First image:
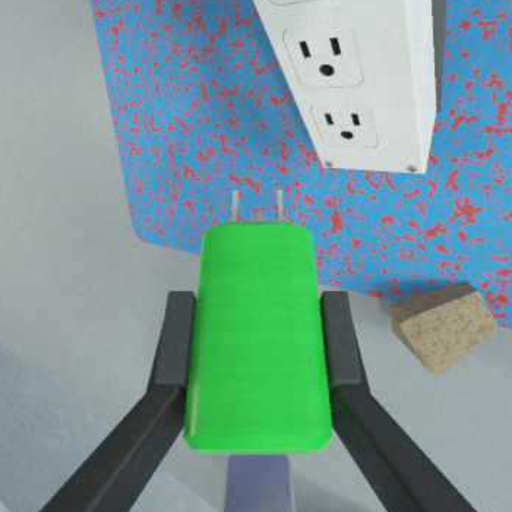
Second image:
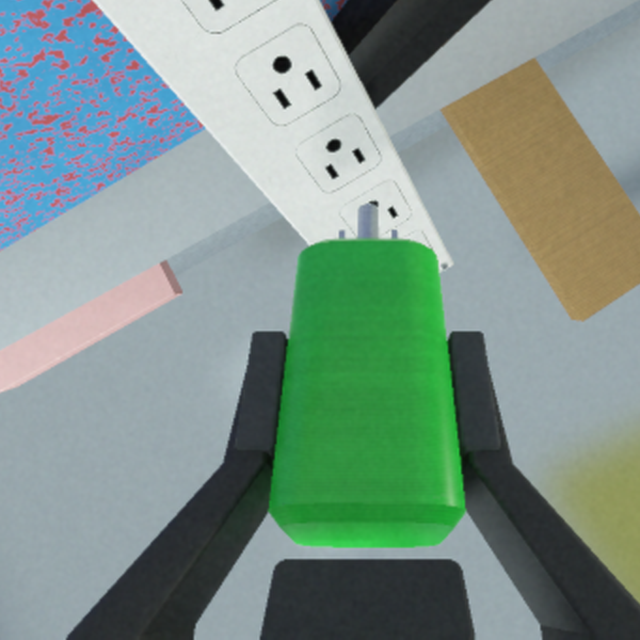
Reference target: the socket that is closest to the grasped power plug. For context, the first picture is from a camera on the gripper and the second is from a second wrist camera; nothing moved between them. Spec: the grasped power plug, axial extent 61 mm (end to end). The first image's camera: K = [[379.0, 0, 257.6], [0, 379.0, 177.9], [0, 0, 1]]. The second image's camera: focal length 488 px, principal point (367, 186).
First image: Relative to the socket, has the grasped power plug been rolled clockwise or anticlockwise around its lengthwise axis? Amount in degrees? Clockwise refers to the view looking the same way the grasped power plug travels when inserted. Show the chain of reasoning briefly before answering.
Across its tip, its midline runs from (234, 204) to (280, 204)
Matched to the socket, that would run from (236, 209) to (279, 199)
So it's rolled about 22° clockwise
Final answer: 22 deg clockwise

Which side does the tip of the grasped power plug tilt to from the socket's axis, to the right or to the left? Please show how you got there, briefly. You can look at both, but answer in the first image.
Tip at (257, 204)
50 mm back along its center line: (258, 389)
If it were straight, that would be at (186, 377)
The difference has a component of 68.3 px to the right
At about 4.26 px/mm, that's 68.3 / 4.26 = 16.0 mm
Its rear end leans asin(16.0 / 50) = 19° that way, so its tip points to the left
Final answer: Left

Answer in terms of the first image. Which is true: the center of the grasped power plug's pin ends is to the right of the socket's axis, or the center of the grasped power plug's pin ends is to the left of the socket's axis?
Left

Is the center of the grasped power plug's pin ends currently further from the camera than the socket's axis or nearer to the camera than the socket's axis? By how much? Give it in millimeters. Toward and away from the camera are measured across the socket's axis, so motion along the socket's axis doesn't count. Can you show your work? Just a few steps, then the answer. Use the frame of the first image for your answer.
The first image: tip at (257, 204), socket at (323, 58)
The second image: tip at (368, 223), socket at (290, 78)
Let g be the gap along the axis, d the offset away from the first image's camera, and s the offset to the right in the first image
s ≈ -2.1 mm
In the first image it looks 46.1 mm out along the axis: 0.68 g + 0.74 d + 0.01 s = 46.1
In the second image it looks 38.3 mm out along the axis: 0.49 g - 0.77 d - 0.4 s = 38.3
Solving: g = 71.4 mm, d = -3.2 mm
Final answer: 3.2 mm nearer

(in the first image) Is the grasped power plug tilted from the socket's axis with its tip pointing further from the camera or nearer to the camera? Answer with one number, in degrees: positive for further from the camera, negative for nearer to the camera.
11

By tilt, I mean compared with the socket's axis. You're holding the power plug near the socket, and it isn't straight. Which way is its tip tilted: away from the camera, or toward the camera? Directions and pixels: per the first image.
away
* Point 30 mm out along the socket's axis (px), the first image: (301, 113)
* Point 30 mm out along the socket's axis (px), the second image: (314, 124)
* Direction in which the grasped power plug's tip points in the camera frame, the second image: [0.00, -0.75, 0.66]
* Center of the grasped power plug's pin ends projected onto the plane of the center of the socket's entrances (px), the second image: (296, 85)
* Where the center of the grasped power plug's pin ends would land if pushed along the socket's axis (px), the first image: (320, 51)
